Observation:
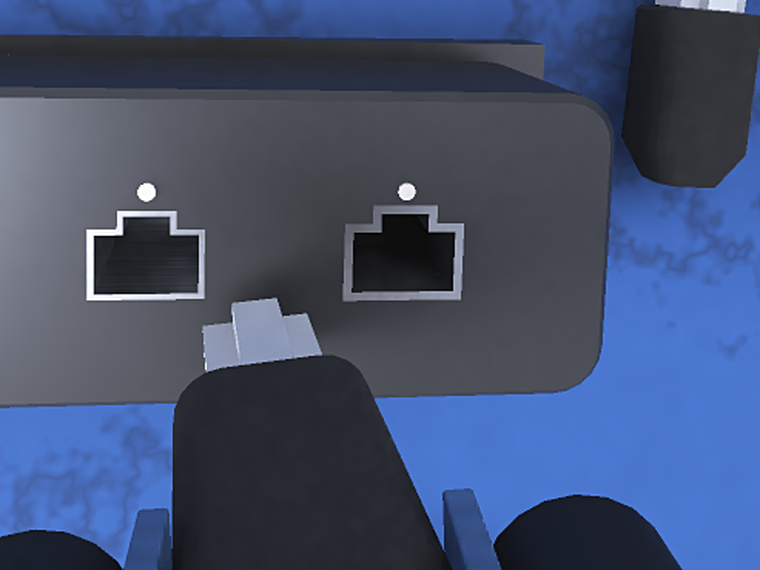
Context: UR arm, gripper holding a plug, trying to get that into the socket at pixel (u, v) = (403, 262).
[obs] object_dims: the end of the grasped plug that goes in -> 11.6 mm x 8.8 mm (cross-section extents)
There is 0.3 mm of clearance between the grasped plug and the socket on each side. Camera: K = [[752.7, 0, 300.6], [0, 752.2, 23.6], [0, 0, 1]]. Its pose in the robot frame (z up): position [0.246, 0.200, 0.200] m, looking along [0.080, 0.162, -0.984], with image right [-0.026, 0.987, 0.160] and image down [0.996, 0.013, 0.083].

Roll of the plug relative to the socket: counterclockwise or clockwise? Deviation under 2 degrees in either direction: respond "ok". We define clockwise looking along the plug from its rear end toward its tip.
Counterclockwise

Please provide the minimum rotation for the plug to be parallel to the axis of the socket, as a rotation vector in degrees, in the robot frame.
[4, 1, 0]

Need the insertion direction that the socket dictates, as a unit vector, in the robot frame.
[0.00, 0.07, -1.00]

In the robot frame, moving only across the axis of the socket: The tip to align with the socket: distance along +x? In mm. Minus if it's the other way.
-7.7

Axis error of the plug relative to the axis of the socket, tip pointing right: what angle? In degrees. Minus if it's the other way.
-4

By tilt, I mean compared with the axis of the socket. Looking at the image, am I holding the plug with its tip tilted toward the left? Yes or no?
Yes

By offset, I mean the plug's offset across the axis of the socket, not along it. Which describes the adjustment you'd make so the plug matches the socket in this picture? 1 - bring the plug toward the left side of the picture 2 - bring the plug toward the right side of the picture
2

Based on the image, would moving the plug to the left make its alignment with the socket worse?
Yes

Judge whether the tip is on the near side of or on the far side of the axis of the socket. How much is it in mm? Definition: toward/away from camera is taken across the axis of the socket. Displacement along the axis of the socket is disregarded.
2.2 mm to the far side

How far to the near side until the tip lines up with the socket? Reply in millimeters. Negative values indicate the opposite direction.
2.2

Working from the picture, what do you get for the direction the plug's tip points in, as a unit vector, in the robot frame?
[0.01, 0.00, -1.00]

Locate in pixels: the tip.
(256, 347)

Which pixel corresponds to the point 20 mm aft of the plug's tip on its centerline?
(281, 462)

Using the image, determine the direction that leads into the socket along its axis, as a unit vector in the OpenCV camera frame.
[-0.09, -0.08, 0.99]

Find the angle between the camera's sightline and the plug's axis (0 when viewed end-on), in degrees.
28

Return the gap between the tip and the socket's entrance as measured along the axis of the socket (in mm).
4.6

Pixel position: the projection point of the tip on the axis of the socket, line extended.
(412, 278)

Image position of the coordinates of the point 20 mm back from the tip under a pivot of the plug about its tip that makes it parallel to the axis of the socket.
(263, 466)

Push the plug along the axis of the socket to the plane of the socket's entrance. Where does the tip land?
(255, 327)
